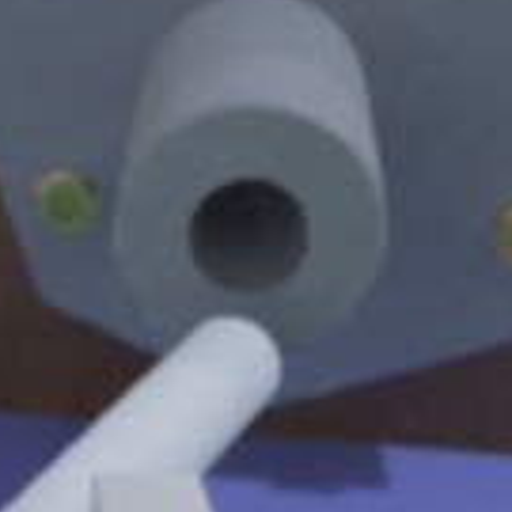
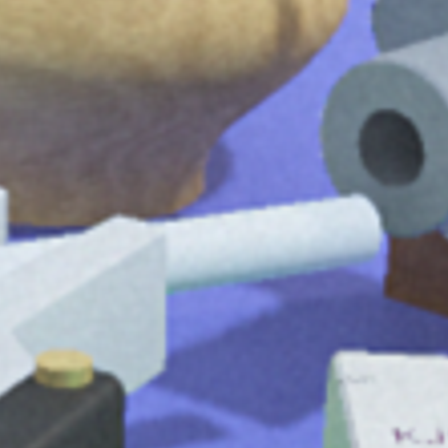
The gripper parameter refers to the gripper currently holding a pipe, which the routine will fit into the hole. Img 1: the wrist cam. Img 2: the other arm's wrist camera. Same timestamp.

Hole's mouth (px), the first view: (248, 236)
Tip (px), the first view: (231, 365)
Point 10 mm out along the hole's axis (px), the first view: (247, 289)
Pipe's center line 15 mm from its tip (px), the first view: (152, 447)
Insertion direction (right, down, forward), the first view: [0.13, -0.51, 0.85]
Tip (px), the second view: (360, 229)
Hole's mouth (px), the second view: (391, 148)
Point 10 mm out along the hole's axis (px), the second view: (335, 169)
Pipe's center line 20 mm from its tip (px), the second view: (199, 253)
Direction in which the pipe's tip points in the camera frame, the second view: [0.75, -0.21, 0.62]
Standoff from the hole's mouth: 4.0 mm
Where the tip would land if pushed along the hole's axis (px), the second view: (382, 221)
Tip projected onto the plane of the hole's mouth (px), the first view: (232, 343)

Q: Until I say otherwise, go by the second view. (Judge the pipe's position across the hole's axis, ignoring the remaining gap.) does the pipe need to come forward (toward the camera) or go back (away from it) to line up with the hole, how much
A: forward, 4.5 mm

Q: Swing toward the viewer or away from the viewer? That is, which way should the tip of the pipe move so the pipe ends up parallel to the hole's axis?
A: Away

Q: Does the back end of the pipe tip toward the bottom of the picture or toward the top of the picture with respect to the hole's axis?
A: Up

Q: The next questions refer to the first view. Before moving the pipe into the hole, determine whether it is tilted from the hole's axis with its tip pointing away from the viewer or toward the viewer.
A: Away

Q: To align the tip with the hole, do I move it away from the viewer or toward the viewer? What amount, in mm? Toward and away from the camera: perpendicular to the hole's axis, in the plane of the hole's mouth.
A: Toward, 7.9 mm

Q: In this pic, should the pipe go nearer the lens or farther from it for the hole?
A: Nearer
